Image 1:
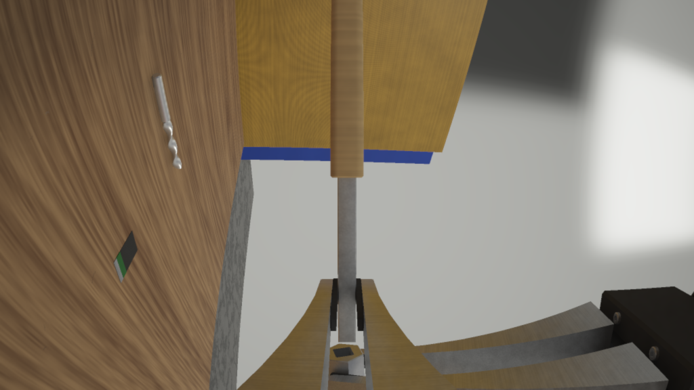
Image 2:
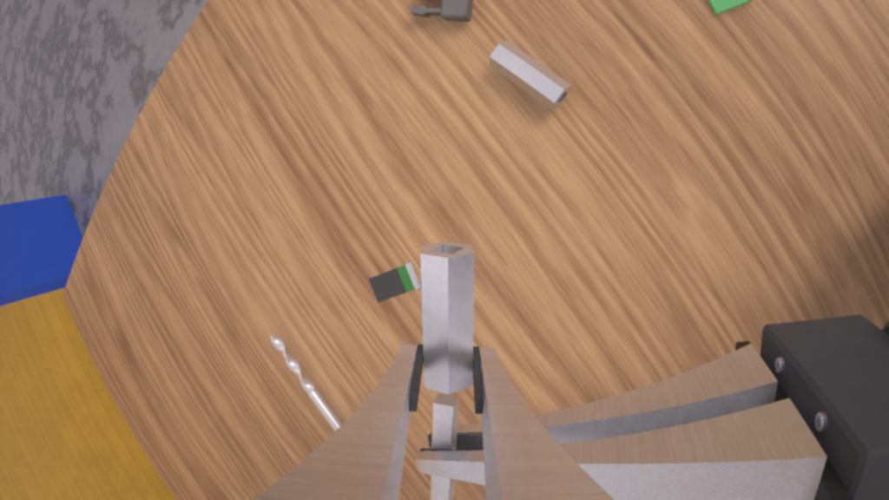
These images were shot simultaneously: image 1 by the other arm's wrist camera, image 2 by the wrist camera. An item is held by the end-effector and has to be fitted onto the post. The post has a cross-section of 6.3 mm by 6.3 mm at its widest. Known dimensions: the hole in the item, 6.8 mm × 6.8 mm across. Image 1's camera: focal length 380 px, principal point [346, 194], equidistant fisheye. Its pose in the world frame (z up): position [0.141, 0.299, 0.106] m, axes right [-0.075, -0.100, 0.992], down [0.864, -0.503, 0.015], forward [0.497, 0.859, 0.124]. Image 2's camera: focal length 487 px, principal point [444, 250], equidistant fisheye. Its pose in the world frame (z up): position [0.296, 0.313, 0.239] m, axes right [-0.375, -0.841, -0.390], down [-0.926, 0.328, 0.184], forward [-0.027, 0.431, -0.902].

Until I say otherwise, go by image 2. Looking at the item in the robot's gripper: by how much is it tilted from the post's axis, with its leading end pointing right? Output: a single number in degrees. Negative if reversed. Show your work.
Leading end at [448, 380]
30 mm back along its center line: [447, 283]
If it were straight, that would be at [452, 281]
The difference has a component of 4.5 px left
At about 3.77 px/mm, that's 4.5 / 3.77 = 1.2 mm
Its tail end leans asin(1.2 / 30) = 2° that way, so its leading end points right
Answer: +2
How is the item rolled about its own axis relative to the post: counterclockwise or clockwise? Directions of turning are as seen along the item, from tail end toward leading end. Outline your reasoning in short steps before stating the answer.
Across its leading end, its midline runs from [426, 374] to [470, 386]
Matched to the post, that would run from [424, 377] to [472, 384]
So it's rolled about 13° clockwise
Answer: Clockwise
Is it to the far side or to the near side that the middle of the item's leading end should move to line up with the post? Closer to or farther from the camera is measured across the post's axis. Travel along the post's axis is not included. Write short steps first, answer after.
Image 2: leading end at [448, 380], post at [445, 399]
Image 1: leading end at [343, 352], post at [347, 338]
Let g be the gap along the axis, d the offset away from image 2's camera, and s the offset to the right in image 2
s ≈ 0.4 mm
In image 2 it looks 5.5 mm out along the axis: 0.85 g + 0.52 d = 5.5
In image 1 it looks -1.4 mm across the axis (right is positive): -0.97 d - 0.25 s = -1.4
Solving: g = 5.7 mm, d = 1.3 mm
Answer: Near side
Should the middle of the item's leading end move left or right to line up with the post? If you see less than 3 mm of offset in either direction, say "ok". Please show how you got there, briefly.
Leading end at [448, 380], post at [445, 399]
Gap along the axis ≈ 5.6 mm
Pushed straight on, it lands at [447, 397]
Its miss has a component of 1.4 px right
Scale that way ≈ 3.43 px/mm
Offset = 1.4 / 3.43 = 0.4 mm
Answer: ok
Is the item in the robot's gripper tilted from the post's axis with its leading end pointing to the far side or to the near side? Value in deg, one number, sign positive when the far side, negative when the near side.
+2
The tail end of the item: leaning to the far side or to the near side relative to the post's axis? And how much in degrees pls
Near side, 2°
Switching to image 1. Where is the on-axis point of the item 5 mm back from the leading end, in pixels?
[344, 363]
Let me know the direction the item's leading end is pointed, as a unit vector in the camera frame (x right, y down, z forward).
[-0.05, -0.99, -0.09]
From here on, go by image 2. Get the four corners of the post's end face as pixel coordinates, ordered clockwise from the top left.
[438, 392], [459, 396], [453, 406], [432, 402]
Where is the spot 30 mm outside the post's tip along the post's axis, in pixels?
[449, 303]
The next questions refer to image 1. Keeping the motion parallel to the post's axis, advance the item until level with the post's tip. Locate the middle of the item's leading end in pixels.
[343, 338]
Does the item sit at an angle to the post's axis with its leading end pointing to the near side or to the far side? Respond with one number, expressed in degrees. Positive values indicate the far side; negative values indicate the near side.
-2
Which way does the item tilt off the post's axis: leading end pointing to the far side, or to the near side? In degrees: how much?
Near side, 2°
